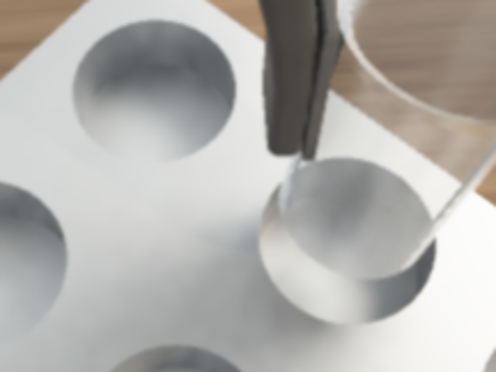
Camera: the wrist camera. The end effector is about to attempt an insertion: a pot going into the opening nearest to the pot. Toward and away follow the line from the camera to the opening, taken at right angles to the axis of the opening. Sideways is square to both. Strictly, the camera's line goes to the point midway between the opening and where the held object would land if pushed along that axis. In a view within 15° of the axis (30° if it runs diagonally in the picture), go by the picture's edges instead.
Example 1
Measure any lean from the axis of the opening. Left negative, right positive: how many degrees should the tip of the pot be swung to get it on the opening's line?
5°
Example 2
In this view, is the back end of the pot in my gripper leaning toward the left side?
No
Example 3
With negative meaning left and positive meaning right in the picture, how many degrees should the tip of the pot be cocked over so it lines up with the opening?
5°
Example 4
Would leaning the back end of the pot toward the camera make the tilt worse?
No
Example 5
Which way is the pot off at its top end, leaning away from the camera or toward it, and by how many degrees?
Away from the camera, 15°
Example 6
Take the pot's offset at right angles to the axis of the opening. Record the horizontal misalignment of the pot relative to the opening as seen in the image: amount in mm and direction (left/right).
0.7 mm left
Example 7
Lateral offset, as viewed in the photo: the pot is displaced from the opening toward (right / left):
Left
